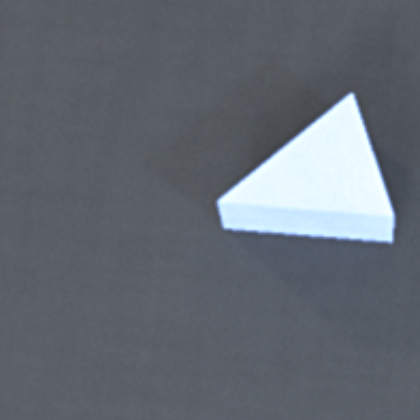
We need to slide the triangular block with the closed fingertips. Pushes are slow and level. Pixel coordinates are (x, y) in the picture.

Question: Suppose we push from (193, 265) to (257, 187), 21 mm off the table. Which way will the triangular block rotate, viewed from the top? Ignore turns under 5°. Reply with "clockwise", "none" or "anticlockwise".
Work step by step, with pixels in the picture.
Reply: In the picture, it goes mostly up.
The center of mass is at (322, 184). Projected to the push's height, it's at (321, 178).
The push's line passes left of the center of mass.
Pushing up, left of the center of mass, turns it clockwise.
Answer: clockwise
